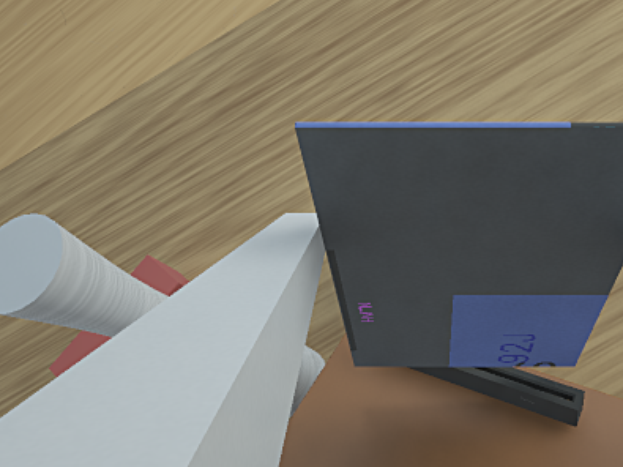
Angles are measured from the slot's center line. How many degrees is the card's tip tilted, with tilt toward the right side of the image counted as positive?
-5.0°
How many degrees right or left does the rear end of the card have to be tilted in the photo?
5.0° left.
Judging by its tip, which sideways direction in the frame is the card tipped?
Left
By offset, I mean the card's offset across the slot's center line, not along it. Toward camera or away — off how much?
5 mm toward the camera.
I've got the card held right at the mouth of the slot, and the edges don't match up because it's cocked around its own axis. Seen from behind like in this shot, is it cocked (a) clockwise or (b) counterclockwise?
b
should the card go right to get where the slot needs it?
yes
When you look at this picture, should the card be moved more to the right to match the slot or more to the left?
right
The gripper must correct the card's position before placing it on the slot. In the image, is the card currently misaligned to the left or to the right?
To the left
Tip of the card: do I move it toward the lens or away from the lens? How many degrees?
Toward the lens, 10.9°
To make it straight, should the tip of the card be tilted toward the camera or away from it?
The tip should be tilted 10.9° toward the camera.
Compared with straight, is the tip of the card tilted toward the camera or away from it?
The tip is tilted 10.9° away from the camera.
